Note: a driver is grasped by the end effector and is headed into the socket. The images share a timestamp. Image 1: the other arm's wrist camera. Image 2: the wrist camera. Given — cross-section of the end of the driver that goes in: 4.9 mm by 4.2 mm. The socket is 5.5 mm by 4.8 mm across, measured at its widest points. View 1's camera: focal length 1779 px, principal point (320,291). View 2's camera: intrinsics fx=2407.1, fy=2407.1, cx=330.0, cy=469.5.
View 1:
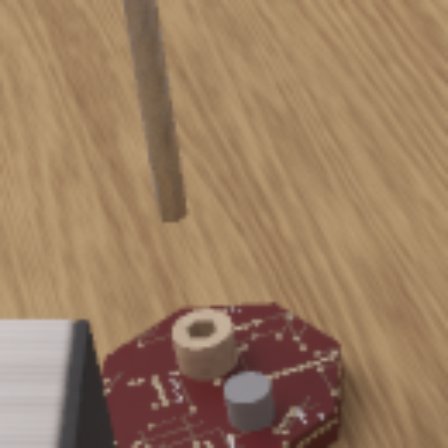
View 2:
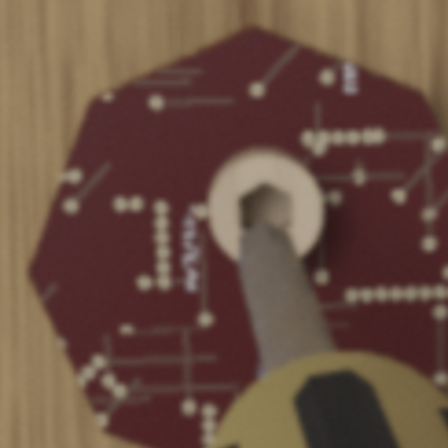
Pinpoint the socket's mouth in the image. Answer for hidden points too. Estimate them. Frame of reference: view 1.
(201,328)
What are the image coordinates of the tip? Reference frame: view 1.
(173,215)
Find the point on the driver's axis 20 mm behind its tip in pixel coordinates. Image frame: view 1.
(156,110)
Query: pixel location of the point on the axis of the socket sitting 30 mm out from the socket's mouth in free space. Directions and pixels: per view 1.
(171,179)
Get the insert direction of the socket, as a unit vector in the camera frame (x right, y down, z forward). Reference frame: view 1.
[0.12, 0.78, 0.61]
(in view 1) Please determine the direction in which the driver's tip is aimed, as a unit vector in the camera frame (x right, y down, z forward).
[0.07, 0.77, 0.64]
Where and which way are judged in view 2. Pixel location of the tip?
(264,249)
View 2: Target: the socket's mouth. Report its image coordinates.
(266,212)
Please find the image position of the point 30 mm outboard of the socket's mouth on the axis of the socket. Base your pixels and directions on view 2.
(278,262)
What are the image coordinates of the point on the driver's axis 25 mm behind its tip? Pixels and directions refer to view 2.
(286,316)
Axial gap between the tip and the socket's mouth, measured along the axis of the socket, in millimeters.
23.4 mm
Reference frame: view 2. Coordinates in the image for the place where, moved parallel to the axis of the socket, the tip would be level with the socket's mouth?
(256,211)
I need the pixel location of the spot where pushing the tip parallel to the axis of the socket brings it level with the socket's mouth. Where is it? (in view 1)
(196,329)
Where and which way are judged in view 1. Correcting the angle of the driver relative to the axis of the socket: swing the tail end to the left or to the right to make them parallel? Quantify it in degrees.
2° left
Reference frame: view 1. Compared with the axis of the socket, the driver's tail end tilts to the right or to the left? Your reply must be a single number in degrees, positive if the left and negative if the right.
-2
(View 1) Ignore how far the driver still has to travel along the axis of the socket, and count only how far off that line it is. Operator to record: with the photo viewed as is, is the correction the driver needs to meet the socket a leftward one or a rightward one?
Rightward
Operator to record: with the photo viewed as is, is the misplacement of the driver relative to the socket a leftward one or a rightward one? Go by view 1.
Leftward
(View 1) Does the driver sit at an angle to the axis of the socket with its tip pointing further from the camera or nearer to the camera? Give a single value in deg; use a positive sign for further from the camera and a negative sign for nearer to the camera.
+2
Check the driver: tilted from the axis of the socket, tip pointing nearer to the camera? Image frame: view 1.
no
